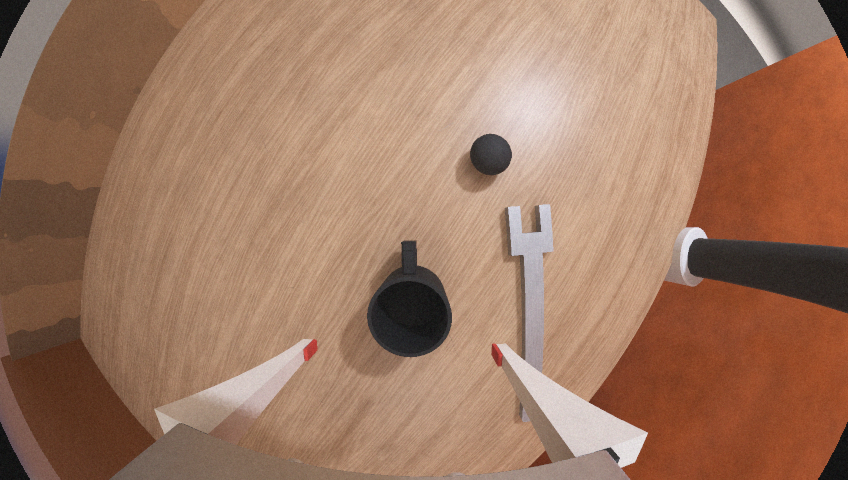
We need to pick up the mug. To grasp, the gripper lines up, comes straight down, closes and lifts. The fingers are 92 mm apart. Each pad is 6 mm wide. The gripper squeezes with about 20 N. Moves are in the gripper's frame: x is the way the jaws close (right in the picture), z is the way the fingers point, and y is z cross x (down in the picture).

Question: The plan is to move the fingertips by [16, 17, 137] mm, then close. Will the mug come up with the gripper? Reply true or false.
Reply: false

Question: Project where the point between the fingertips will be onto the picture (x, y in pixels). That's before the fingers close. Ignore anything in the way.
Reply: [428, 310]

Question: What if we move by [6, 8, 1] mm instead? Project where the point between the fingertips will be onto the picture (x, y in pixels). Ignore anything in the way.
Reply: [414, 362]

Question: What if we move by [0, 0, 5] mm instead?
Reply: [403, 345]

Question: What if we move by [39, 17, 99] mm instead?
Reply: [456, 321]

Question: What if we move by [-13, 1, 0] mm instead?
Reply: [378, 350]
